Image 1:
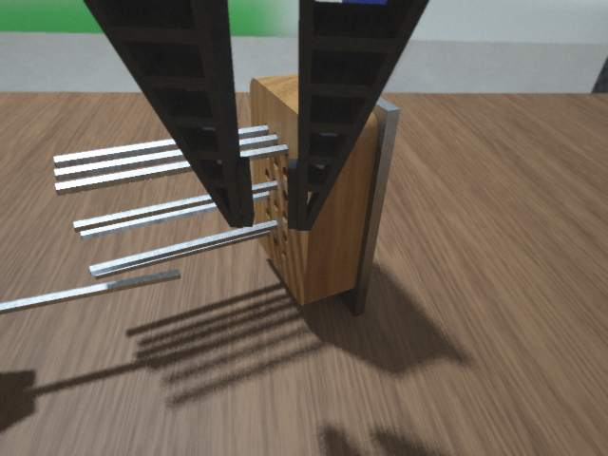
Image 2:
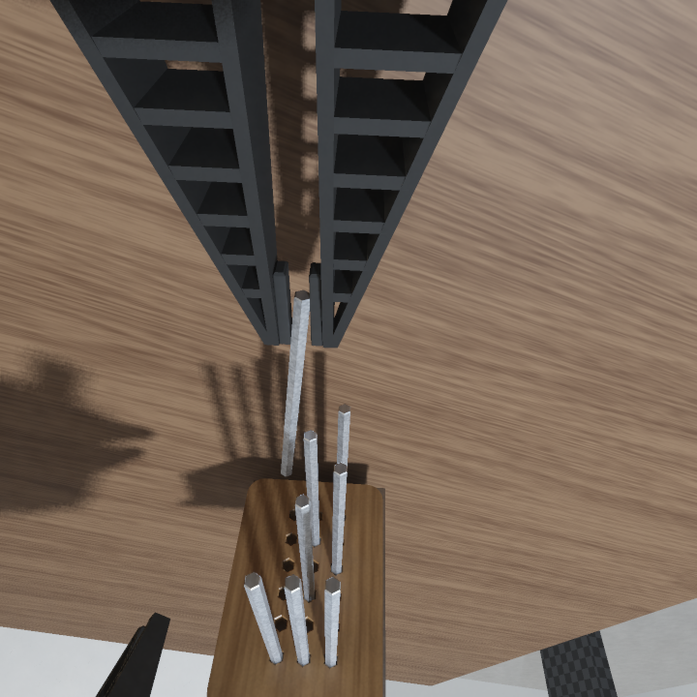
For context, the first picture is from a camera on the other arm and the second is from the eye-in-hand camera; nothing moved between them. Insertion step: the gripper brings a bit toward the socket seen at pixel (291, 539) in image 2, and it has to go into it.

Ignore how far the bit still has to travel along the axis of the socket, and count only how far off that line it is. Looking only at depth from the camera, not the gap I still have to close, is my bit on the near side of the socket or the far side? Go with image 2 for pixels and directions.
It's on the far side.

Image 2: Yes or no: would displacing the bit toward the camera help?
Yes

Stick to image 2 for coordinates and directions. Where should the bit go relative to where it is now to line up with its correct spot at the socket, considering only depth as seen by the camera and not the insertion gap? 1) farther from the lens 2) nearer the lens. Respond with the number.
2

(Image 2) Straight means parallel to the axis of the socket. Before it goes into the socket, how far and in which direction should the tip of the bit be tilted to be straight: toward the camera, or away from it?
2° toward the camera

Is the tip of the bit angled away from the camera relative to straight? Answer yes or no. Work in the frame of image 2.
yes

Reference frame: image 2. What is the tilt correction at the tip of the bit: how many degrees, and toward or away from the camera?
2° toward the camera

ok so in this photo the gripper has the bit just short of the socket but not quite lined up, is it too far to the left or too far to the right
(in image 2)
too far to the right

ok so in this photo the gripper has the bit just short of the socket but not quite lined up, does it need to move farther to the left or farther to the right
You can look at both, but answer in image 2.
farther to the left

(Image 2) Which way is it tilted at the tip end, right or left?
left

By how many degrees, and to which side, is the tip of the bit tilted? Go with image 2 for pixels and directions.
6° to the left
